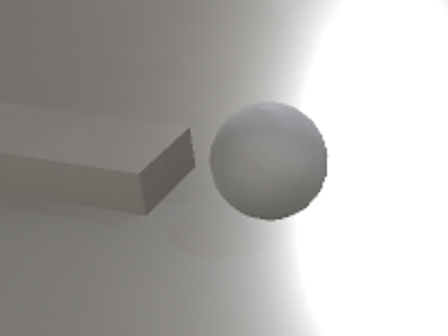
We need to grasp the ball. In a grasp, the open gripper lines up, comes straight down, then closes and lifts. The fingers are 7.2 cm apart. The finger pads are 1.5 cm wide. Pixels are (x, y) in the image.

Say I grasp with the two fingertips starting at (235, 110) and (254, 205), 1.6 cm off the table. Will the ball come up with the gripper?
Yes
